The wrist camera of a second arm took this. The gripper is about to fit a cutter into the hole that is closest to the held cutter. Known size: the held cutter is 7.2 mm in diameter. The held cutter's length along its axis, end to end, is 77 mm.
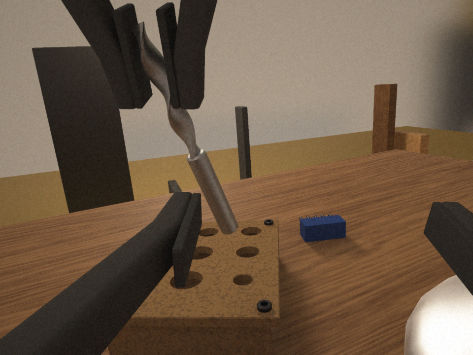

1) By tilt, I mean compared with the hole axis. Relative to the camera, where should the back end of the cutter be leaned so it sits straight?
Away from the camera

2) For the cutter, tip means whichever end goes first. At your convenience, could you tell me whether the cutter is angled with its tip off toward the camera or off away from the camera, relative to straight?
Away

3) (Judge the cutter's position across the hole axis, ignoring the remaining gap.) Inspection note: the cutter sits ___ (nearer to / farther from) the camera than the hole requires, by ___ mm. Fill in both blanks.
Nearer to, 2.6 mm

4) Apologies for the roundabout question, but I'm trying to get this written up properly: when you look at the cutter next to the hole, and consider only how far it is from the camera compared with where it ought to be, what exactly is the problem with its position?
It's too close to the camera

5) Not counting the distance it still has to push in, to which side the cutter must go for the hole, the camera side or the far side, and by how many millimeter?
To the far side, 2.6 mm.

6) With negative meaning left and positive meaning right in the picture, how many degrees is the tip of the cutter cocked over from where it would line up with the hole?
16°

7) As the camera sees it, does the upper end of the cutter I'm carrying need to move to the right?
Yes

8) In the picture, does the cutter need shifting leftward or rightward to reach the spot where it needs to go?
It needs shifting rightward.

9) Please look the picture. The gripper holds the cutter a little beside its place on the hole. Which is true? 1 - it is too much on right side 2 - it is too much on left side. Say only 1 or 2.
2
